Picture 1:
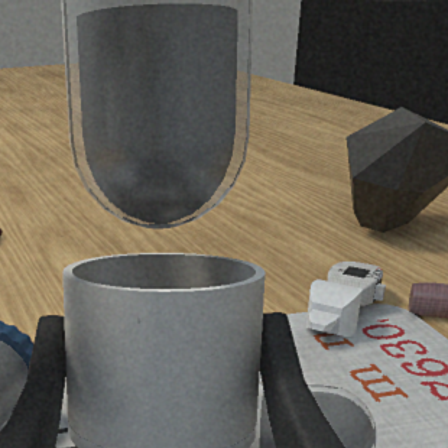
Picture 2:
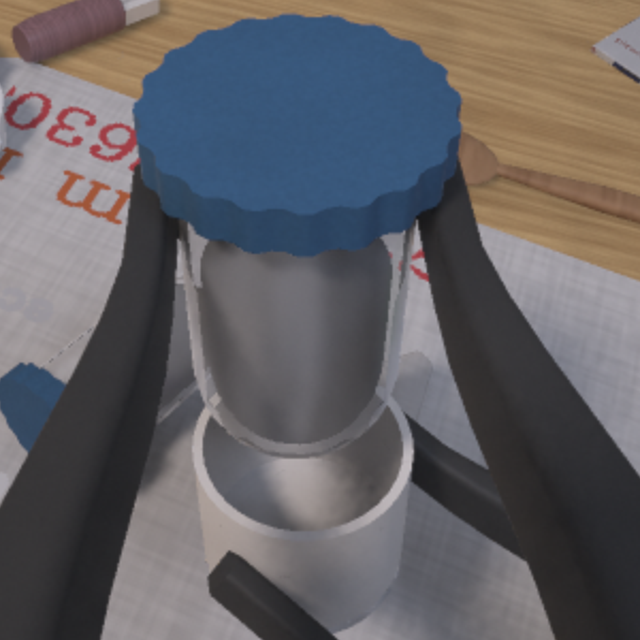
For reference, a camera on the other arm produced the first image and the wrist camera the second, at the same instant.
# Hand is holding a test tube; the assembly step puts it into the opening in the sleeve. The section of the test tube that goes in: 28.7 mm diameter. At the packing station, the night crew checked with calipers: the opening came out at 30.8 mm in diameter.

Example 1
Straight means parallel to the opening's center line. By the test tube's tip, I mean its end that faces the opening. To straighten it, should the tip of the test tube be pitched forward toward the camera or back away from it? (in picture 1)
The tip should be pitched forward toward the camera.
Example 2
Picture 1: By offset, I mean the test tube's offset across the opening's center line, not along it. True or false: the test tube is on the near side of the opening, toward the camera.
False
